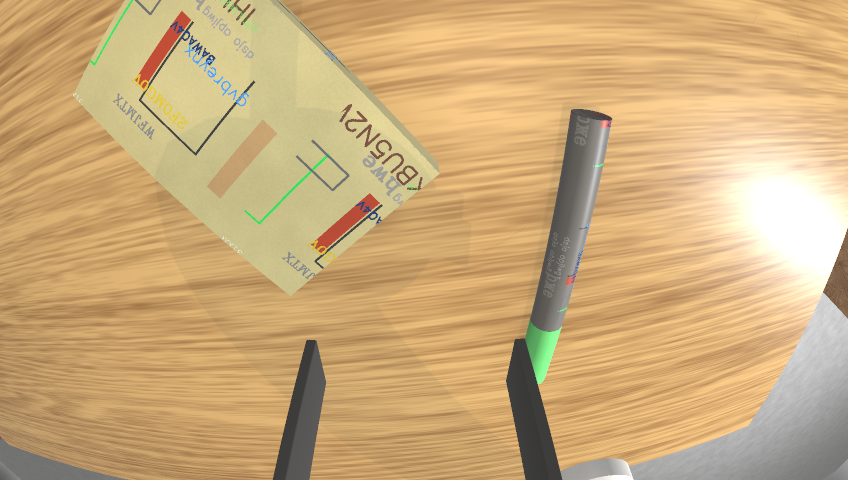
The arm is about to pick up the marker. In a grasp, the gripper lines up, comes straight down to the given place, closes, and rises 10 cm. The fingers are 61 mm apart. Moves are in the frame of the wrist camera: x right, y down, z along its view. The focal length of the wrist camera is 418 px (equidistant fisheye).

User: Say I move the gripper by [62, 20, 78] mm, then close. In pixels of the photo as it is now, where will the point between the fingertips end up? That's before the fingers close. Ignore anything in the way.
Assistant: [537, 352]

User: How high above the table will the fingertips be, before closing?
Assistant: 6 mm

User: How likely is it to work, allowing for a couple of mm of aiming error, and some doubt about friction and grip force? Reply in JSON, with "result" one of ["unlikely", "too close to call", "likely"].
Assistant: {"result": "likely"}
